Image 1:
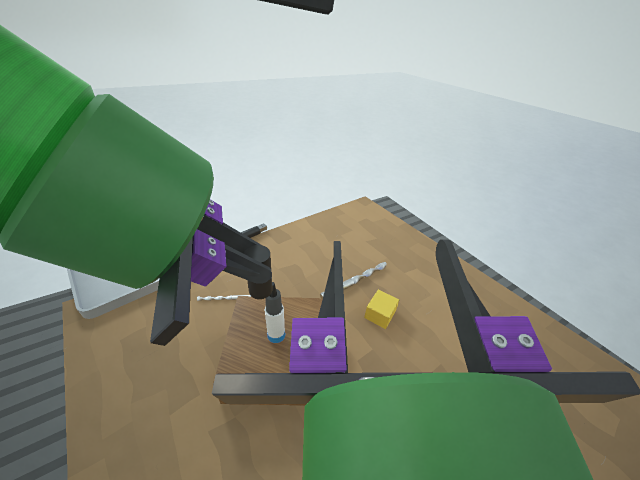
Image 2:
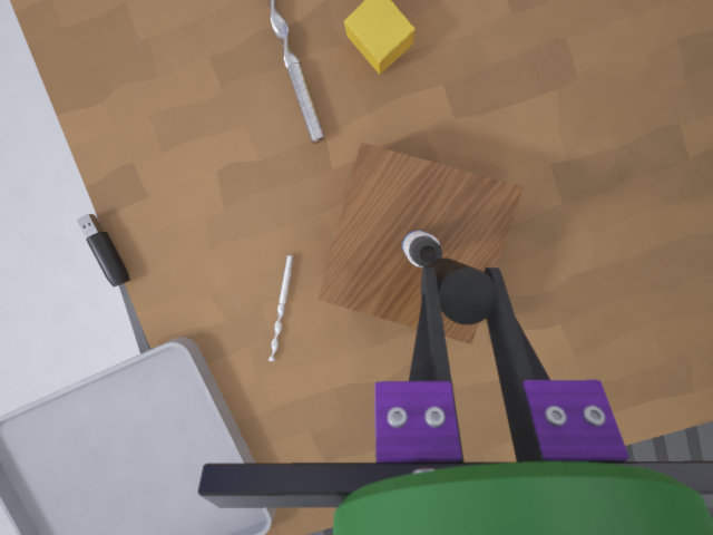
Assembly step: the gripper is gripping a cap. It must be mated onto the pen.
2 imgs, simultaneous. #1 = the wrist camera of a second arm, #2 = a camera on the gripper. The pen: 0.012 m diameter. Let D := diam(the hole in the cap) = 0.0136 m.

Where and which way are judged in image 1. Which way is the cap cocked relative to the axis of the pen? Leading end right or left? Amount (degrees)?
Left, 1°
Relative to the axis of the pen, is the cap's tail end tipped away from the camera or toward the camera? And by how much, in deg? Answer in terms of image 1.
Toward, 3°
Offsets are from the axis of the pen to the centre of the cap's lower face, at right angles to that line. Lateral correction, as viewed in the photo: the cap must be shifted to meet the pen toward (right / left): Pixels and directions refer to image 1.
Right
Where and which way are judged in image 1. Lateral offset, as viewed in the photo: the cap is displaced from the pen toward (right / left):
Left
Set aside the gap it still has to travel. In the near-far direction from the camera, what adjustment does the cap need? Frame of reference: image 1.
Move it farther from the camera.
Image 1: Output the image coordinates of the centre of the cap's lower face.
(260, 290)
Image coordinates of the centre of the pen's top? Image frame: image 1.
(272, 283)
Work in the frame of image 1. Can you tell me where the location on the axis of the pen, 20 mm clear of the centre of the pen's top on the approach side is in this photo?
(270, 262)
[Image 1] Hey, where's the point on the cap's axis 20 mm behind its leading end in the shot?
(258, 269)
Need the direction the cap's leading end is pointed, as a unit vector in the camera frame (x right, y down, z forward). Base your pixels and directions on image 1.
[-0.07, 0.75, 0.66]
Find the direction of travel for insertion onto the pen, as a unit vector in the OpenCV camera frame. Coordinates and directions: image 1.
[-0.05, 0.78, 0.63]
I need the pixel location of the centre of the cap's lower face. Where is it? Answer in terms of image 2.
(443, 280)
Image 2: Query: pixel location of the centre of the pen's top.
(430, 256)
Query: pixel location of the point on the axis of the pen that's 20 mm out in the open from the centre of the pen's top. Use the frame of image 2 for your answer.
(437, 262)
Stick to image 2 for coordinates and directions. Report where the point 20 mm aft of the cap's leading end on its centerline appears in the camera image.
(456, 288)
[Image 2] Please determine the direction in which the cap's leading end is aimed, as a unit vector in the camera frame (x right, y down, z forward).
[0.02, -0.10, 0.99]
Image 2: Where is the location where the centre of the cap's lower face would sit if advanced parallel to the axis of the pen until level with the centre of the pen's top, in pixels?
(443, 279)
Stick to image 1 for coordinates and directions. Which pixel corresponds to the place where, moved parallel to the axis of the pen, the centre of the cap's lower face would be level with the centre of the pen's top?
(260, 290)
